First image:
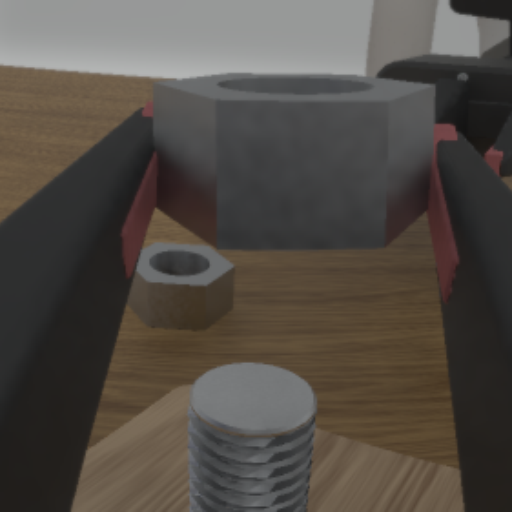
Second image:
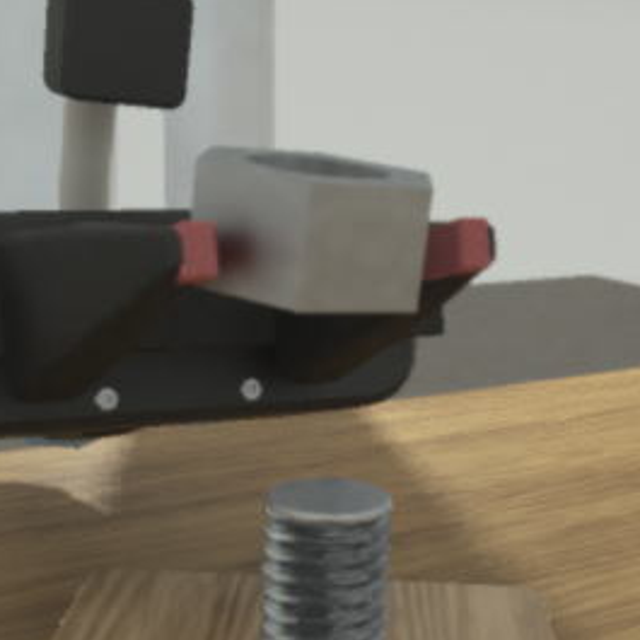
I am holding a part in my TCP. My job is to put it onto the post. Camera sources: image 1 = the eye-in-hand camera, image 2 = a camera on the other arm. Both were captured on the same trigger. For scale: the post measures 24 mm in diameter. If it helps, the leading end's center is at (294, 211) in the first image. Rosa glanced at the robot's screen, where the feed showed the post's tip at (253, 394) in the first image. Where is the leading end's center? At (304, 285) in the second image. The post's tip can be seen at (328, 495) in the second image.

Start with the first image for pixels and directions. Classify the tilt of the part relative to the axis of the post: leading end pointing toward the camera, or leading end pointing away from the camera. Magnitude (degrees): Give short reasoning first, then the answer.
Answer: If it were straight, the part would be seen about 70° from end-on
It's seen about 74° from end-on
Its tail end leans 74 - 70 = 4° away from the camera, so its leading end points toward the camera
Final answer: Toward, 4°
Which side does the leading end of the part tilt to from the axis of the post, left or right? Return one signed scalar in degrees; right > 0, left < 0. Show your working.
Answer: Leading end at (294, 211)
20 mm back along its center line: (295, 87)
If it were straight, that would be at (303, 89)
The difference has a component of 7.8 px left
At about 6.49 px/mm, that's 7.8 / 6.49 = 1.2 mm
Its tail end leans asin(1.2 / 20) = 3° that way, so its leading end points right
Final answer: +3
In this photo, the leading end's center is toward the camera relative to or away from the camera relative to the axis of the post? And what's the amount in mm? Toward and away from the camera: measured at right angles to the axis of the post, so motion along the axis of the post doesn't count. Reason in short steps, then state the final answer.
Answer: The first image: leading end at (294, 211), post at (253, 394)
The second image: leading end at (304, 285), post at (328, 495)
Let g be the gap along the axis, d the offset away from the first image's camera, and s the offset to the right in the first image
s ≈ 4.9 mm
In the first image it looks 29.4 mm out along the axis: 0.81 g + 0.58 d - 0.01 s = 29.4
In the second image it looks 36.1 mm out along the axis: 0.95 g - 0.28 d - 0.14 s = 36.1
Solving: g = 38.0 mm, d = -2.3 mm
Final answer: Toward, 2.3 mm
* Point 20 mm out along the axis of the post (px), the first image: (258, 301)
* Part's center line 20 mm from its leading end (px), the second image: (317, 168)
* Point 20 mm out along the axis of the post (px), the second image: (332, 388)
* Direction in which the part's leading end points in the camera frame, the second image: [-0.12, 0.94, 0.32]
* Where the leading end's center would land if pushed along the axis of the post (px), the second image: (298, 494)
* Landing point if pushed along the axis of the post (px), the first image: (280, 403)
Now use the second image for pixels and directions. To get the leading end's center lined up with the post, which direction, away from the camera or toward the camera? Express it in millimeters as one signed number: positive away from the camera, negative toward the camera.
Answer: -0.1
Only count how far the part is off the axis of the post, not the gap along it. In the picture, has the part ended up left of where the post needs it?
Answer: Yes
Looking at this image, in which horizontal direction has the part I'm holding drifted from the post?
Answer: To the left.
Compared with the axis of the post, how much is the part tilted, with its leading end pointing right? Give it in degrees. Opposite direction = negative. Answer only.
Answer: -5
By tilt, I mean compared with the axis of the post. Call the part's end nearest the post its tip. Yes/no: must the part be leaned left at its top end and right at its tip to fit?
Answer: yes
